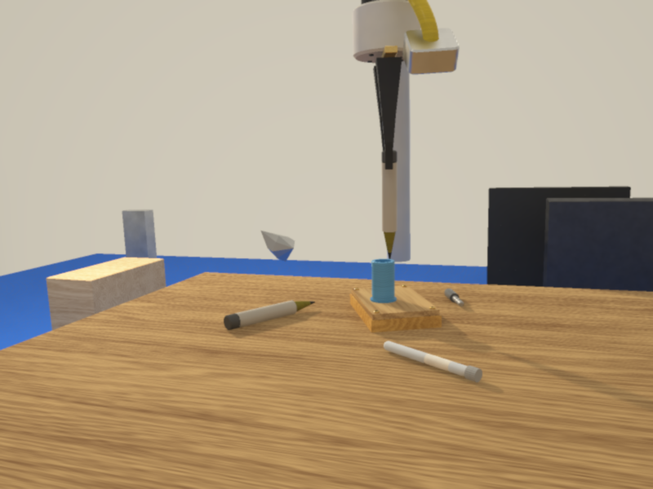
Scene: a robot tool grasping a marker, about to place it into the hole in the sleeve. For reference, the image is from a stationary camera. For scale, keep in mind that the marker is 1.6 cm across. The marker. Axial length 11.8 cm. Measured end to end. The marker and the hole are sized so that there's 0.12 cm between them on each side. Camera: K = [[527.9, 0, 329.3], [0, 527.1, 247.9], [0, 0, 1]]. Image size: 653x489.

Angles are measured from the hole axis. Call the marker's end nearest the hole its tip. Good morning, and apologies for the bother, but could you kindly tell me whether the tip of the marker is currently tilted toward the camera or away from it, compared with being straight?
Away
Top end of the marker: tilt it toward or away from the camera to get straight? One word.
away
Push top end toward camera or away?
away
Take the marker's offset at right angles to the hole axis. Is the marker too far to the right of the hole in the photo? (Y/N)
Y
